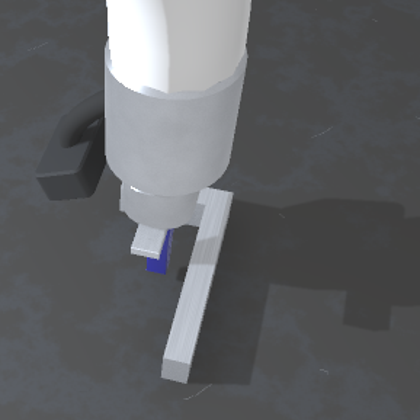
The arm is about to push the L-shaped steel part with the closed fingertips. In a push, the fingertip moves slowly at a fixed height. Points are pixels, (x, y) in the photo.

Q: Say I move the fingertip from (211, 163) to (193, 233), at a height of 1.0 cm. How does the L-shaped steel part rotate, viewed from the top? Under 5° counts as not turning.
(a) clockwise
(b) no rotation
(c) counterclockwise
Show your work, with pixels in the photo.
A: In the photo, it goes mostly down.
The center of mass is at (188, 254).
The push's line passes through the center of mass.
Pushing down, through the center of mass, slides it with almost no turn.
Answer: b
